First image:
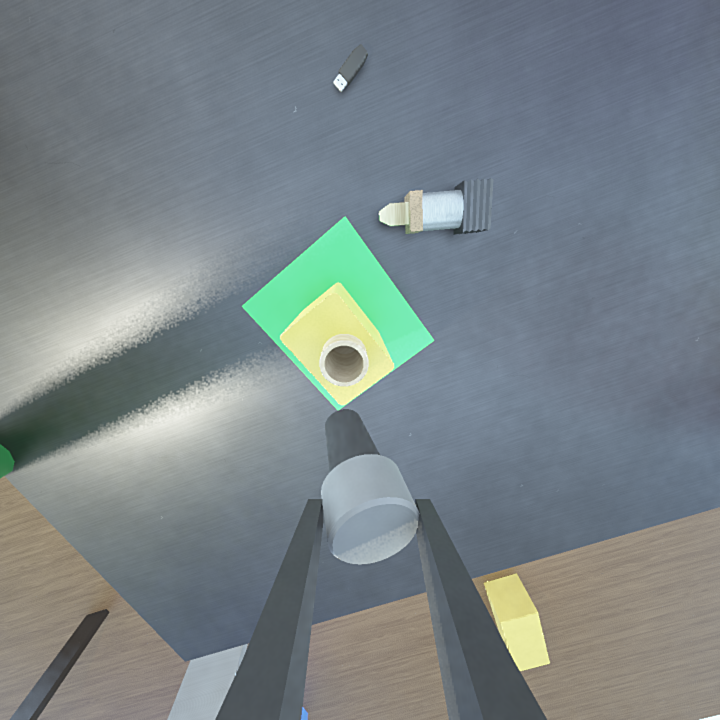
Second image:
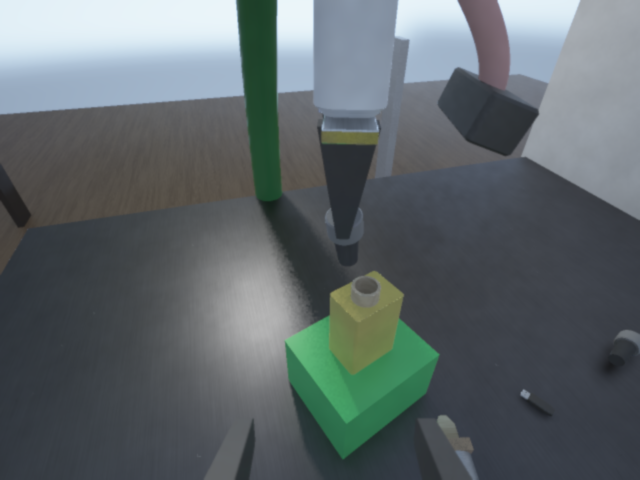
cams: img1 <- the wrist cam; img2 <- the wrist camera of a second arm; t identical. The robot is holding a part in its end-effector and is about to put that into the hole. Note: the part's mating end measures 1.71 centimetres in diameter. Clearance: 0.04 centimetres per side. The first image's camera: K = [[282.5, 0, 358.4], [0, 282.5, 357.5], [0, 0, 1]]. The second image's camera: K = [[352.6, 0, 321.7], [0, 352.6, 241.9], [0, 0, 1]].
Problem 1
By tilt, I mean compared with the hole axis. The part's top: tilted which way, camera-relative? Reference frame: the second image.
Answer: Toward the camera.
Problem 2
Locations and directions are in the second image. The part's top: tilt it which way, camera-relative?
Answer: Away from the camera.
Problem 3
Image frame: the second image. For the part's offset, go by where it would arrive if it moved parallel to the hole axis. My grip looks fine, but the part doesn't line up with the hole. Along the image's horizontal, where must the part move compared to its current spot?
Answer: To the right of it.
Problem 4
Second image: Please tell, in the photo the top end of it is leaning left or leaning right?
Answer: left
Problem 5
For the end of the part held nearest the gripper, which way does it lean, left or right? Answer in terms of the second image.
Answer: left
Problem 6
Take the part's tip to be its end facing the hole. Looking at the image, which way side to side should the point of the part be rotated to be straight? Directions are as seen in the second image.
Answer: Left
